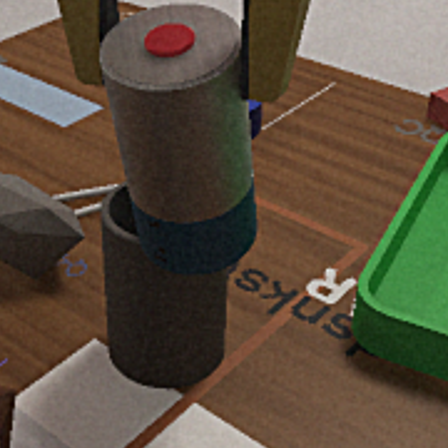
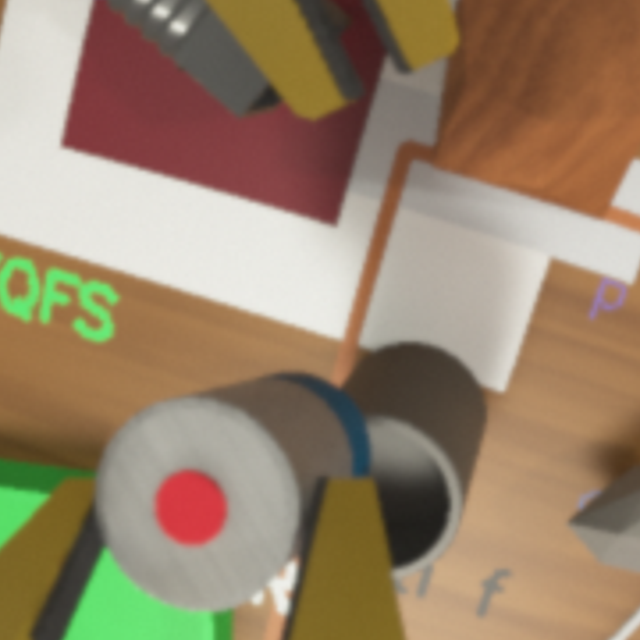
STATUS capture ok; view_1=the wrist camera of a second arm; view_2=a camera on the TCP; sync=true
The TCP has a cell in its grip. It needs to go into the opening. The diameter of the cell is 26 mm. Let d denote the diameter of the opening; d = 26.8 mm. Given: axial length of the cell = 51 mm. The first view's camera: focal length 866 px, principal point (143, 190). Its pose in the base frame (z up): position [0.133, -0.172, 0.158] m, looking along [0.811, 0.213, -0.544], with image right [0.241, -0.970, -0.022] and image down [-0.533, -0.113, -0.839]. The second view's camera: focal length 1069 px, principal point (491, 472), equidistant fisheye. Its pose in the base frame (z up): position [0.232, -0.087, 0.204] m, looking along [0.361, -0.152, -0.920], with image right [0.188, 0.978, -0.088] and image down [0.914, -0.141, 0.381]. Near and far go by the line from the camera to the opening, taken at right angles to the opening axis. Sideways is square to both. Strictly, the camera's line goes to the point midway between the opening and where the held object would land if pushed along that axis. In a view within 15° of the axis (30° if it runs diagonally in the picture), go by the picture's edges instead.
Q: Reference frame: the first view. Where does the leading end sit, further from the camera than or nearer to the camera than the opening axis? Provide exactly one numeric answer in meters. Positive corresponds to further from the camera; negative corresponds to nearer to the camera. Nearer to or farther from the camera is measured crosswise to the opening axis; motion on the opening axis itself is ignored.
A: -0.0136
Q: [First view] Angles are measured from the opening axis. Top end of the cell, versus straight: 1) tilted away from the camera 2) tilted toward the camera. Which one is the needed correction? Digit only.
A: 1
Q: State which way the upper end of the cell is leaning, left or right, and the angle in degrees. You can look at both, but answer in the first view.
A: Left, 7 degrees
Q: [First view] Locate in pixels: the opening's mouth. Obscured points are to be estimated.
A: (165, 206)
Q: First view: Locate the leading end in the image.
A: (197, 230)
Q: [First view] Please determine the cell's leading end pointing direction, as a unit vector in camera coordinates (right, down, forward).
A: [0.14, 0.70, 0.70]
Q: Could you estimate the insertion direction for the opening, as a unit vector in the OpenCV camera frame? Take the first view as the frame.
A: [0.02, 0.84, 0.54]
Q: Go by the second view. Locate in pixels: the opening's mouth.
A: (371, 500)
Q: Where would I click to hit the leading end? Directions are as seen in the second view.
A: (293, 450)
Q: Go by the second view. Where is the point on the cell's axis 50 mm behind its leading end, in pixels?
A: (192, 506)
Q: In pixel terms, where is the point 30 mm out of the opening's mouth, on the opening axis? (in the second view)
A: (332, 586)
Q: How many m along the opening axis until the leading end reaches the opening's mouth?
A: 0.0030 m
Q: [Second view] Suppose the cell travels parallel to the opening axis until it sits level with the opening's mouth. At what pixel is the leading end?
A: (298, 444)
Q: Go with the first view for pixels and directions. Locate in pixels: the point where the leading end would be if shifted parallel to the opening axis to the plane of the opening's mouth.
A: (197, 240)
